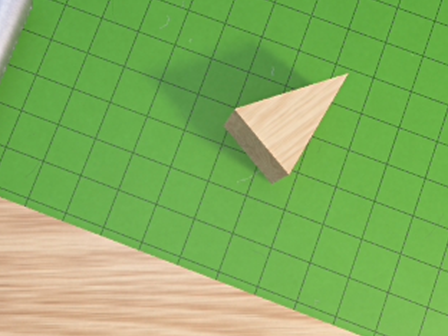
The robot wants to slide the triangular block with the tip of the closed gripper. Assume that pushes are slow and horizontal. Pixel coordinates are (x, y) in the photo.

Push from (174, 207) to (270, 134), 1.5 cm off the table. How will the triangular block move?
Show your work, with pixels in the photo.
In the photo, it goes mostly right.
The center of mass is at (281, 126).
The push's line passes through the center of mass.
Pushing right, through the center of mass, slides it with almost no turn.
Answer: It slides along with almost no turn.
